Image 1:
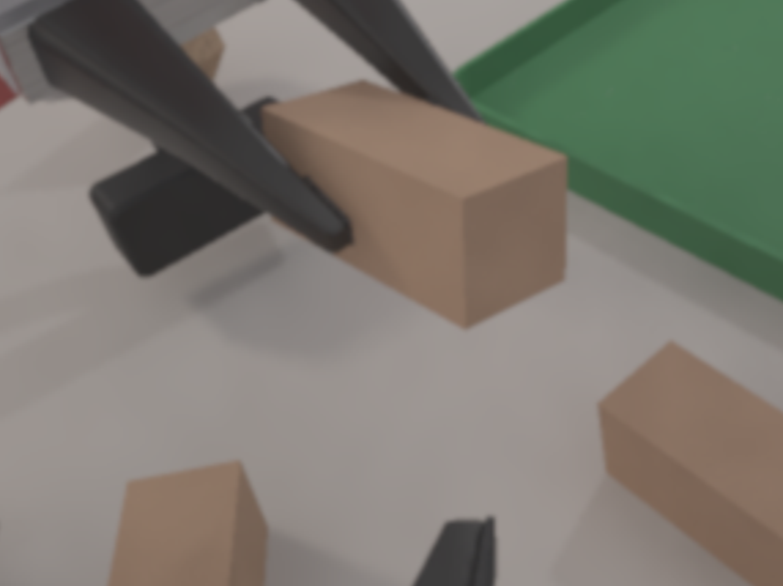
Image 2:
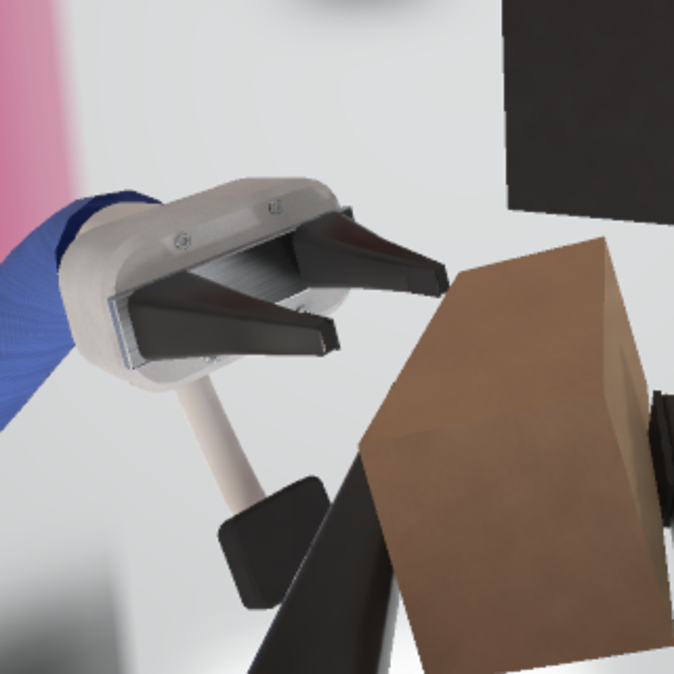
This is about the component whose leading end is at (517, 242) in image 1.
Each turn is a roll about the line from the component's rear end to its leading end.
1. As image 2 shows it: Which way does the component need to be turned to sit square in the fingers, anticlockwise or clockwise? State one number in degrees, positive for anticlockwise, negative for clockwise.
-18

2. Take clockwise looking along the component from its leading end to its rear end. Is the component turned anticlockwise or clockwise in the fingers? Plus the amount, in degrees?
clockwise, 18°
